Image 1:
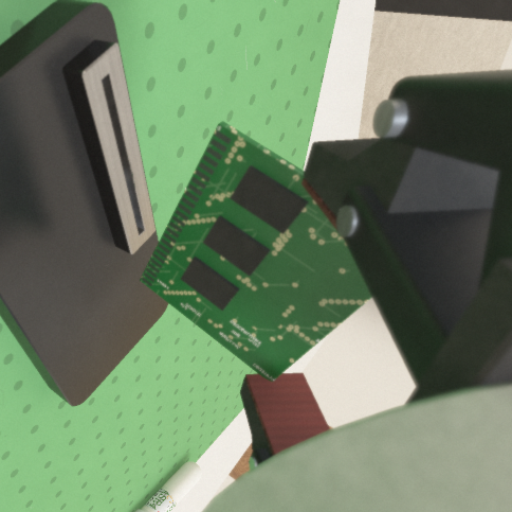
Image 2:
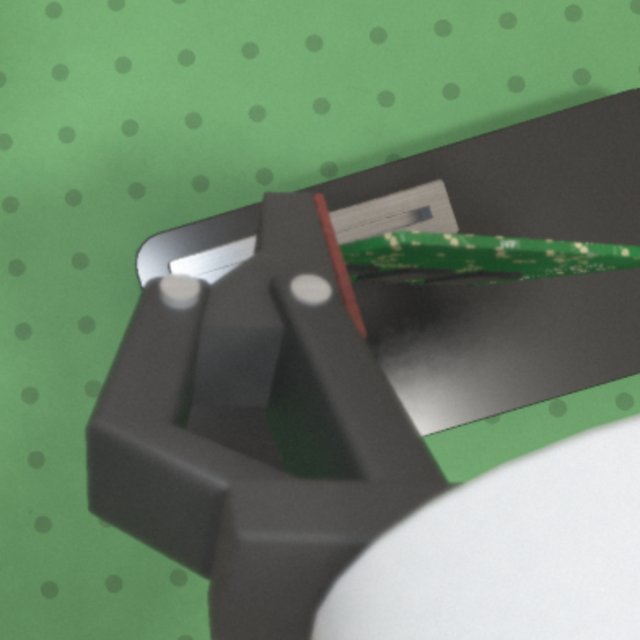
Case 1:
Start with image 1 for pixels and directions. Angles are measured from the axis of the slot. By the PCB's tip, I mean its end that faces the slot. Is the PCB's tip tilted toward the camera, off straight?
Yes.
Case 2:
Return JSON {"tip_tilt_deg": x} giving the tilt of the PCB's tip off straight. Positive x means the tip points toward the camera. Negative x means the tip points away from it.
{"tip_tilt_deg": 16}
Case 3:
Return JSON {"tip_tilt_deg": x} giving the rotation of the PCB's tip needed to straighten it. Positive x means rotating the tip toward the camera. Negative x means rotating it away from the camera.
{"tip_tilt_deg": -16}
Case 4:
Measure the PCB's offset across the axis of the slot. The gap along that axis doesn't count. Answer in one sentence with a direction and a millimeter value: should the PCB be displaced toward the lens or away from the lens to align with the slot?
It should be displaced 3.5 mm away from the lens.
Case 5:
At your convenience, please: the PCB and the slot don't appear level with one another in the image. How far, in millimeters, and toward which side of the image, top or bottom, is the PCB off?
Toward the bottom, 6.7 mm
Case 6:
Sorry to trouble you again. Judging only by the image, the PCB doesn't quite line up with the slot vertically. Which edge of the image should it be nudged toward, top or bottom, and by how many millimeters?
Top, 6.7 mm
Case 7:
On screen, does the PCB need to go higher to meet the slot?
Yes
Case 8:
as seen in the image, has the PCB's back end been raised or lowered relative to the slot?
it's been lowered.
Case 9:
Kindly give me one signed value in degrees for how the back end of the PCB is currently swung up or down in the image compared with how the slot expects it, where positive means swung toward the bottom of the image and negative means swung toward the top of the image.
+13°
